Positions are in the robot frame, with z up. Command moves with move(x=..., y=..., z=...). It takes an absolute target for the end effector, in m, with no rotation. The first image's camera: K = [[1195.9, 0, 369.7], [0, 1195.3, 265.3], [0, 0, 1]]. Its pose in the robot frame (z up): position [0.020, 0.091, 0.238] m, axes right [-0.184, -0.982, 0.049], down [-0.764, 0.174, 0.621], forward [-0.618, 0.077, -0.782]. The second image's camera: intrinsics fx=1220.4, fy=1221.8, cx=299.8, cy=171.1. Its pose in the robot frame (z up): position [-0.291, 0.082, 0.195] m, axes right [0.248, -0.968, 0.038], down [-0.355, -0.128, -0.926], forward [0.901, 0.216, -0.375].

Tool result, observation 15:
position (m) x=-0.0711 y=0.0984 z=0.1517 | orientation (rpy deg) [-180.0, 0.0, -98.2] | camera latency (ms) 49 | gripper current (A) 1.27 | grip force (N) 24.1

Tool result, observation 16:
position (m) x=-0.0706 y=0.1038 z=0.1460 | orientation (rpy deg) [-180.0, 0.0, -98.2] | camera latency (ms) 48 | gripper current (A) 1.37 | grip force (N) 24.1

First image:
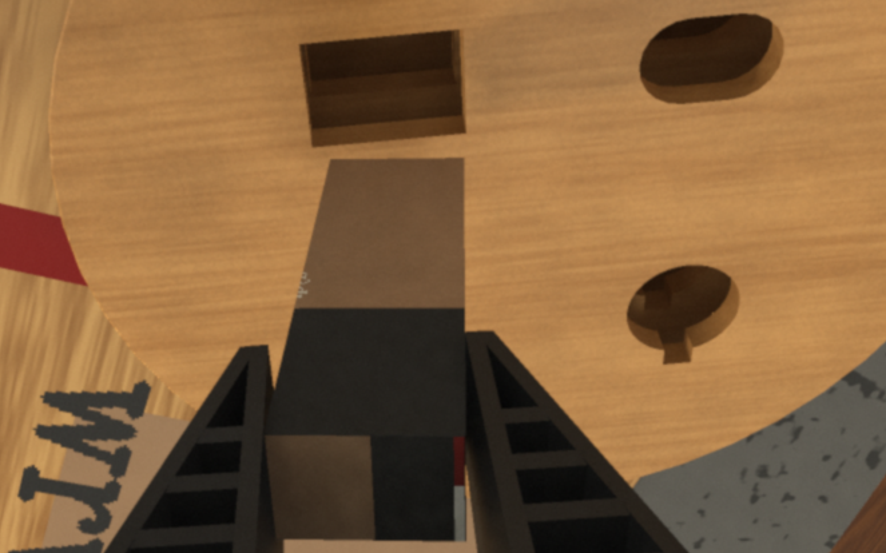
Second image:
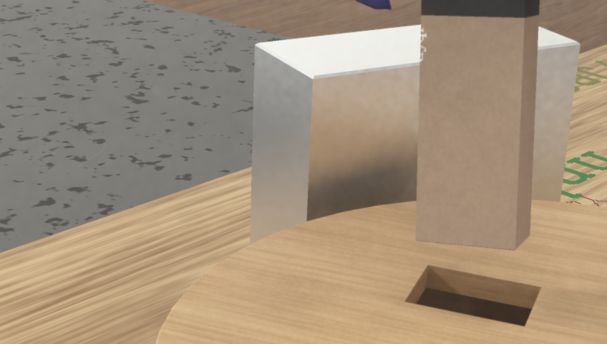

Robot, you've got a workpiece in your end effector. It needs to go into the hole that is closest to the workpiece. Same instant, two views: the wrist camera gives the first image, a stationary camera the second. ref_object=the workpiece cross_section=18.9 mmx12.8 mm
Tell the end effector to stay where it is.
move(x=-0.0706, y=0.1038, z=0.1460)
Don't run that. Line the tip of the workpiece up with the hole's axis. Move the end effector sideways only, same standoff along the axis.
move(x=-0.0619, y=0.1032, z=0.1460)
